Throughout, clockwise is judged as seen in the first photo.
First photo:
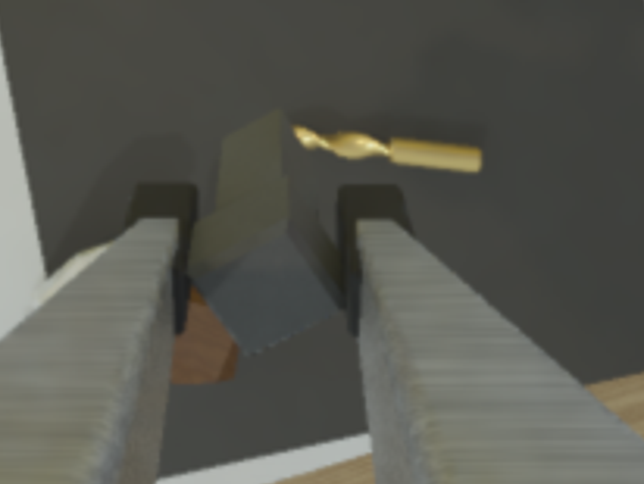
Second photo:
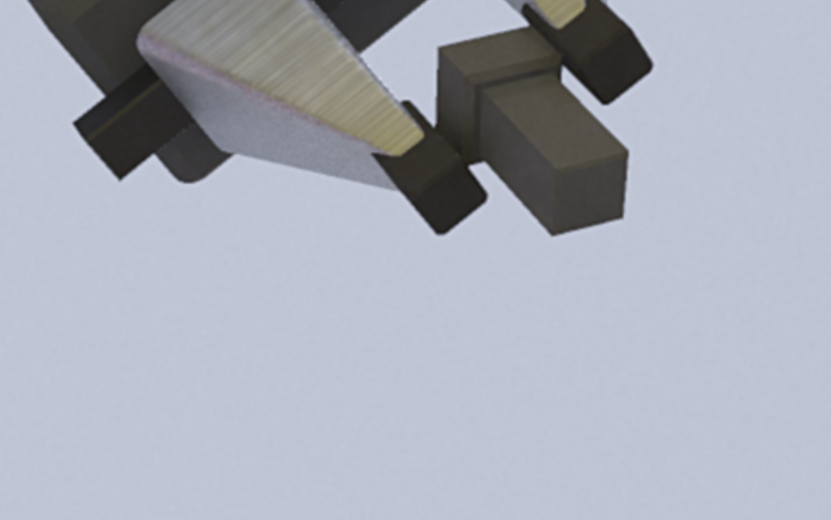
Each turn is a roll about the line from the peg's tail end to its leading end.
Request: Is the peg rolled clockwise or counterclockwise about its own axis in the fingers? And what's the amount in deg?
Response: 31° counterclockwise

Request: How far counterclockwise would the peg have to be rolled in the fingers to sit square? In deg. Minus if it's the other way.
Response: -31

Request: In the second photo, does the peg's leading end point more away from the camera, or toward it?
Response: Toward
